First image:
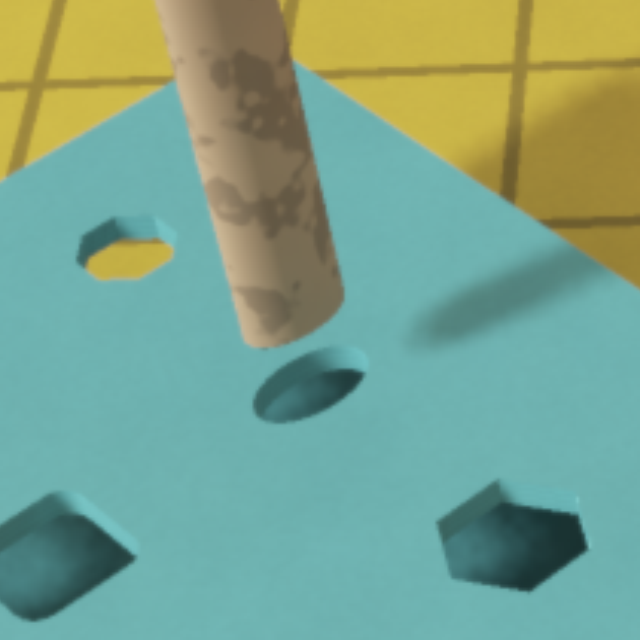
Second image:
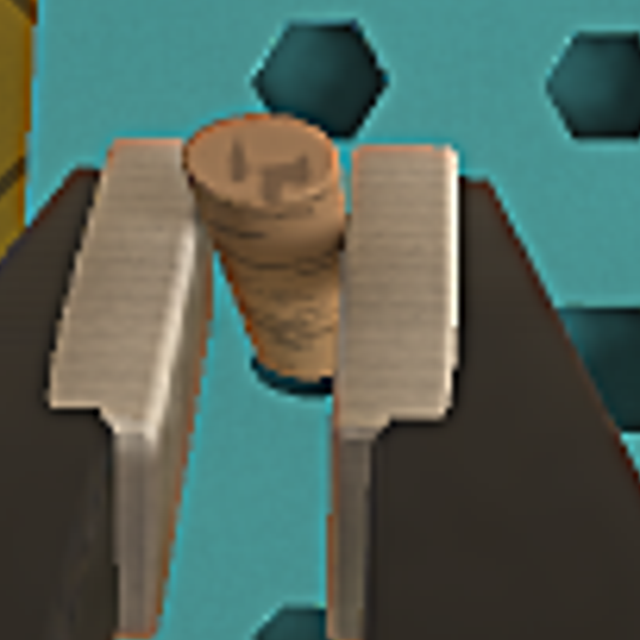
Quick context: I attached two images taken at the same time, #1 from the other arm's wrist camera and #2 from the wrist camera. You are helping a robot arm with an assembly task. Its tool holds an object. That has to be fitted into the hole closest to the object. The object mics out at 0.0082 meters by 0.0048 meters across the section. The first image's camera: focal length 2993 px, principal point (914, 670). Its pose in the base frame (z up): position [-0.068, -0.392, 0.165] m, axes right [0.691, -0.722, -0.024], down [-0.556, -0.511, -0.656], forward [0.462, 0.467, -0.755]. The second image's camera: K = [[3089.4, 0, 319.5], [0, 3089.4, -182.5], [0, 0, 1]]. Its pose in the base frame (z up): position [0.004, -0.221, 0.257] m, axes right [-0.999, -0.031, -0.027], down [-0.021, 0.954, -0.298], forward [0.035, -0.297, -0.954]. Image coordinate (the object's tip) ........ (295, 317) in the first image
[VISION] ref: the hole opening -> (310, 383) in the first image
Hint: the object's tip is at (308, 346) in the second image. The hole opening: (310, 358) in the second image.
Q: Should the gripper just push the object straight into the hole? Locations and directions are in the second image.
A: Yes. It's lined up and straight, so guide it straight in.
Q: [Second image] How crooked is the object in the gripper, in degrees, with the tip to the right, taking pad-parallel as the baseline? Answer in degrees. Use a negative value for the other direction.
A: 0
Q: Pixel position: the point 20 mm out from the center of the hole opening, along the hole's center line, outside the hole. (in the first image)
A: (257, 163)
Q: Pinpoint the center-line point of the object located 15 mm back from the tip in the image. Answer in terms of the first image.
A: (253, 146)
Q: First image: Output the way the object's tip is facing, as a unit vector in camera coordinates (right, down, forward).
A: [0.03, 0.66, 0.75]
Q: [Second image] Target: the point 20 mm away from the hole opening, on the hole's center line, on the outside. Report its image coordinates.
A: (302, 321)
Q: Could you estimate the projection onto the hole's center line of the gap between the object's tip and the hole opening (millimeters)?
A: 6.4 mm
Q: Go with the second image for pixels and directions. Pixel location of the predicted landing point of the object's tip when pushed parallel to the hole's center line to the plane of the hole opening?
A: (310, 358)
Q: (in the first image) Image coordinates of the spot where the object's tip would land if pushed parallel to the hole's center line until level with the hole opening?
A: (311, 384)
